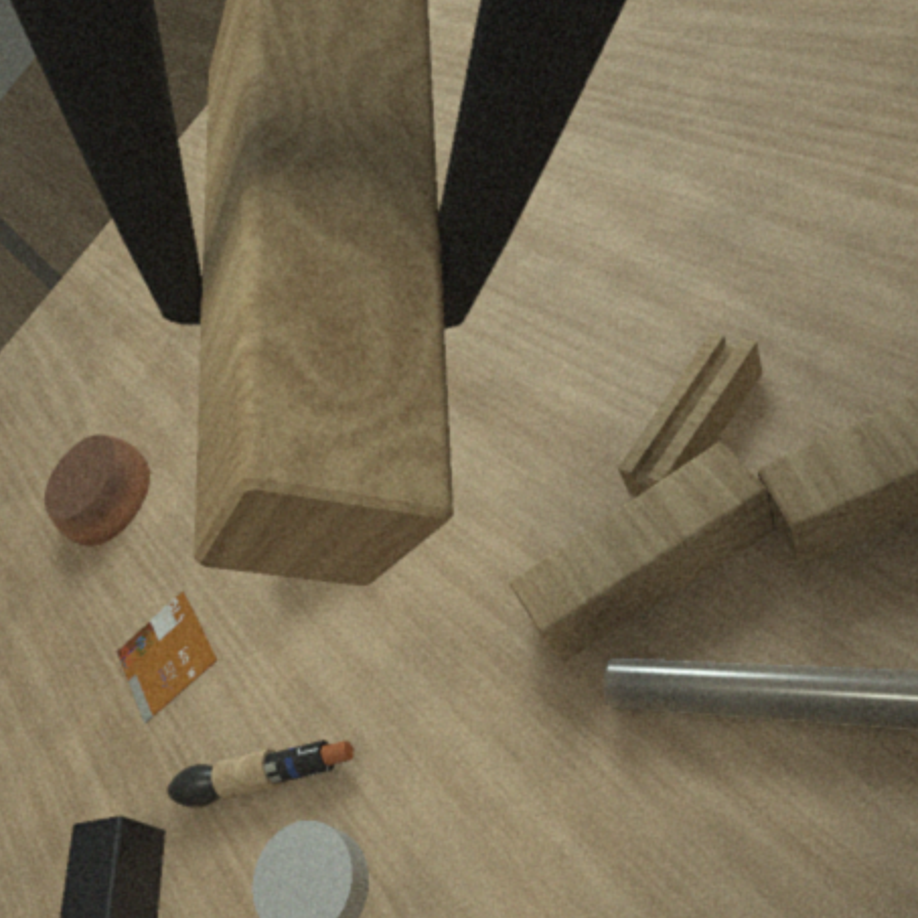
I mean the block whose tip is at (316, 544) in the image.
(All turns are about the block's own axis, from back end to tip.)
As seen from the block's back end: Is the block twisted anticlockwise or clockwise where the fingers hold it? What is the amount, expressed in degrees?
19.3° anticlockwise
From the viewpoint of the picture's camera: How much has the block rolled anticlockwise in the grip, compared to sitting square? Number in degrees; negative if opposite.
-19.3
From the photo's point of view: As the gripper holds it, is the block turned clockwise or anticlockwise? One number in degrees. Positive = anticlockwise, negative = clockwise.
-19.3
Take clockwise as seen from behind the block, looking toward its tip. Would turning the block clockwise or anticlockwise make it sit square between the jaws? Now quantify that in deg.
19.3° clockwise
